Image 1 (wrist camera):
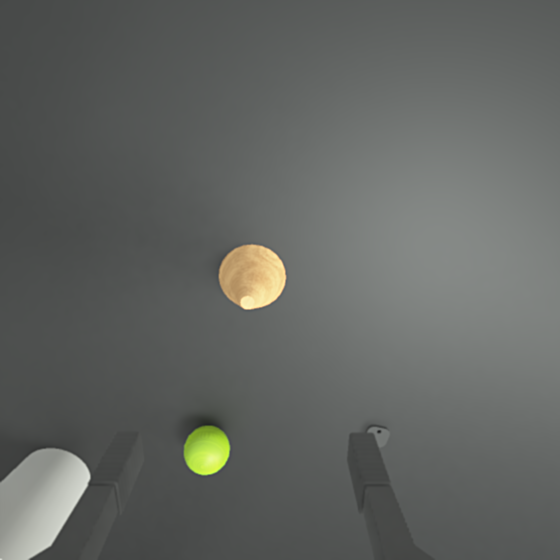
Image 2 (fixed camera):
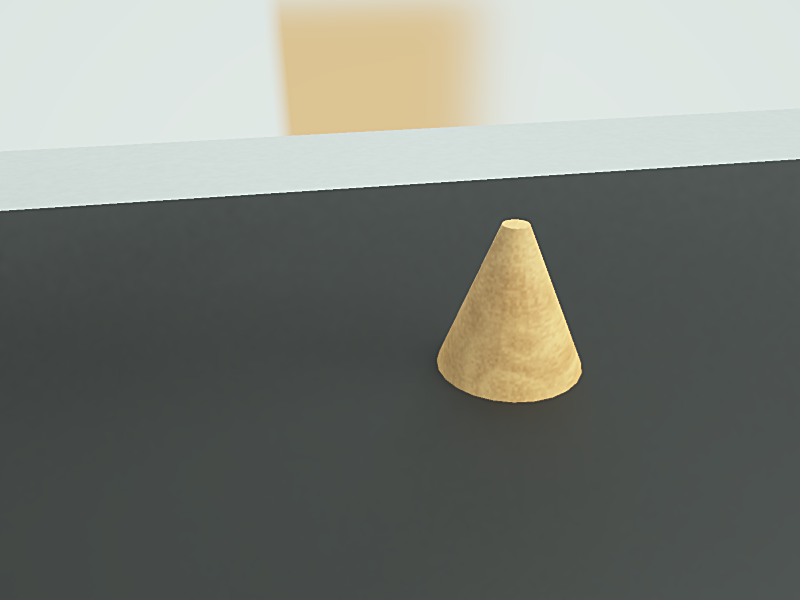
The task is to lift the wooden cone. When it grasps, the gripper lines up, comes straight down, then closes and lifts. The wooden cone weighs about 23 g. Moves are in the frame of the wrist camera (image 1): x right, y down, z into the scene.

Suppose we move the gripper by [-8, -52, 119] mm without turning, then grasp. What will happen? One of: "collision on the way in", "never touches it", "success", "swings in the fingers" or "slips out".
success
